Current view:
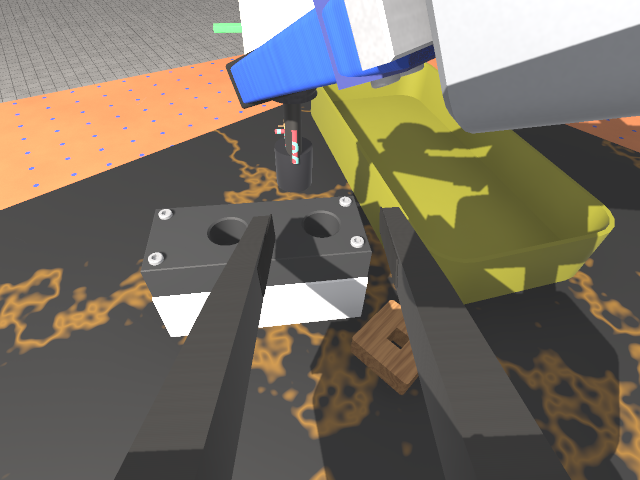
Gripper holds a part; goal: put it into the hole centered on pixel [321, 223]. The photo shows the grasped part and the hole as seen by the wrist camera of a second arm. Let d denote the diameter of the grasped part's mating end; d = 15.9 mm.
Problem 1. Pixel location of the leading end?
(294, 182)
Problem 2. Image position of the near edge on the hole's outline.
(321, 236)
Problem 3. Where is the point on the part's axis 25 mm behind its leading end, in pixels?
(293, 131)
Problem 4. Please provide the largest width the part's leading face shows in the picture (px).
33
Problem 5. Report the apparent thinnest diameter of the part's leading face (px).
20
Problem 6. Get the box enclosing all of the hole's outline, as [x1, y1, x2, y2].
[303, 211, 339, 236]
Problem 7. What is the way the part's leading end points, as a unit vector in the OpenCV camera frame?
[-0.02, 0.71, 0.71]
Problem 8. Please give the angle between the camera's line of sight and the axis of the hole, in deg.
47
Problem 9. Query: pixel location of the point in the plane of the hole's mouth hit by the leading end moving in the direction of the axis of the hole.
(295, 208)
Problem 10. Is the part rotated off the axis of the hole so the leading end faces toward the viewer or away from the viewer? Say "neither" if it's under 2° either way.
neither
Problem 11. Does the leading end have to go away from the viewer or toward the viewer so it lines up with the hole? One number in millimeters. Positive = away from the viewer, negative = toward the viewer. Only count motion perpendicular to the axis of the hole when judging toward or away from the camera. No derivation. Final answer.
-11
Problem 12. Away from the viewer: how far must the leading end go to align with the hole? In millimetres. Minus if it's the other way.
-11
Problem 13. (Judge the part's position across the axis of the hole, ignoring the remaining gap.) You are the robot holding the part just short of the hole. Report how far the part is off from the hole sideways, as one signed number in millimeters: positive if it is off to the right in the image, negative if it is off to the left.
-12 mm
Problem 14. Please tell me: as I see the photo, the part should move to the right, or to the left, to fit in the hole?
To the right
